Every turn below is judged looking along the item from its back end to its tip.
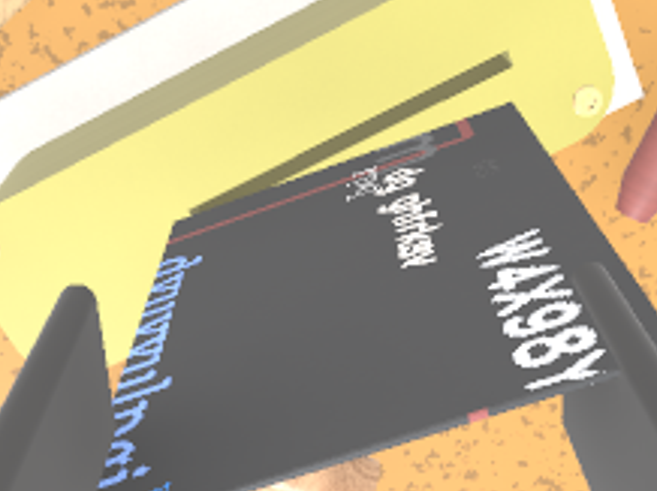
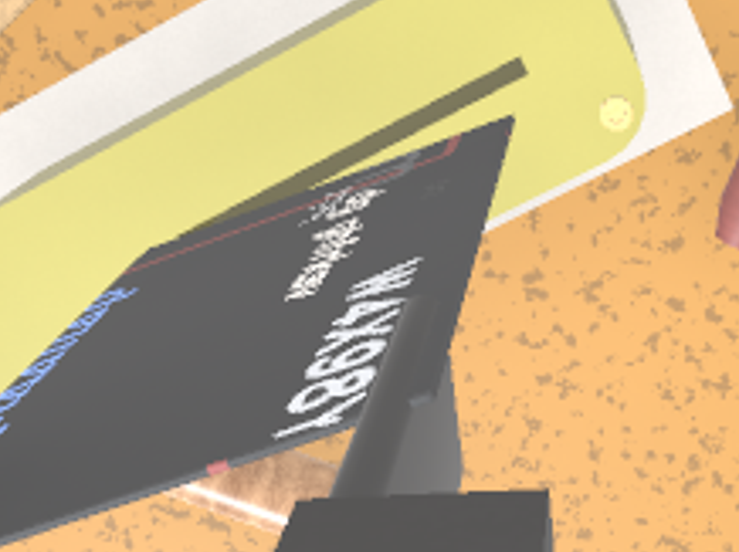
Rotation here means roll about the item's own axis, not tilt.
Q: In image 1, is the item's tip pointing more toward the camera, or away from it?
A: Away
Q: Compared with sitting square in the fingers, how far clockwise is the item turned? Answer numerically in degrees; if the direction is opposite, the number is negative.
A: -17
